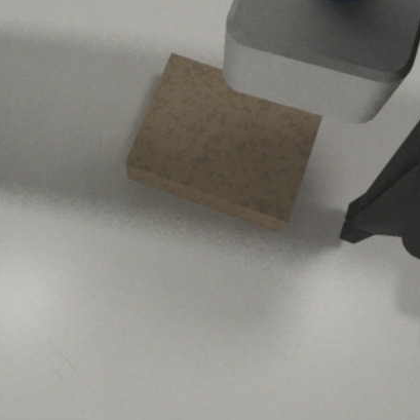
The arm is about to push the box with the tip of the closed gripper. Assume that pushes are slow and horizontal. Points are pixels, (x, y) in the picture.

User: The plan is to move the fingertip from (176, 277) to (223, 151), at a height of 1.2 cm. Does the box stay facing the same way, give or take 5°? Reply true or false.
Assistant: true
